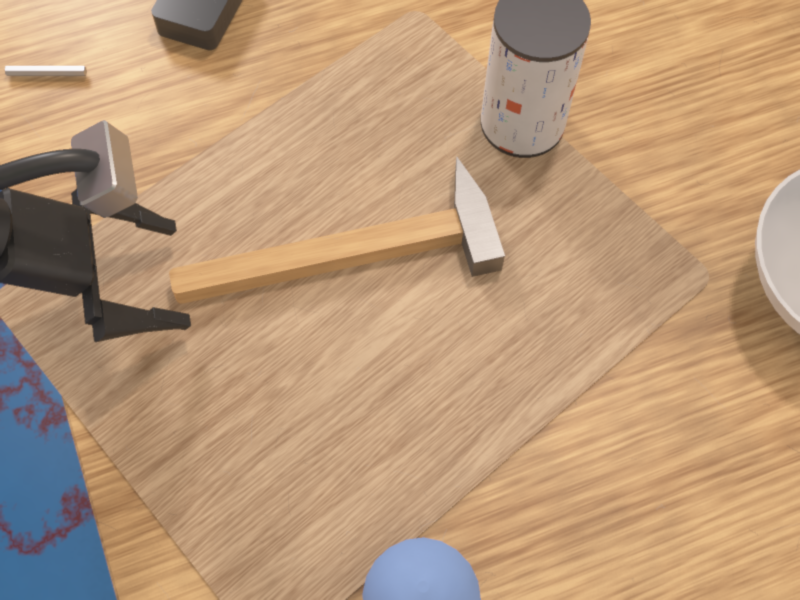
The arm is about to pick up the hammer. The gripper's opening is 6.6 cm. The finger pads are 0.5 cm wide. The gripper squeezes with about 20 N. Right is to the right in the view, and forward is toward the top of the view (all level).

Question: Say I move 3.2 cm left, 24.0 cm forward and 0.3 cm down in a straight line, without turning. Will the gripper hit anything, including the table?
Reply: Yes.
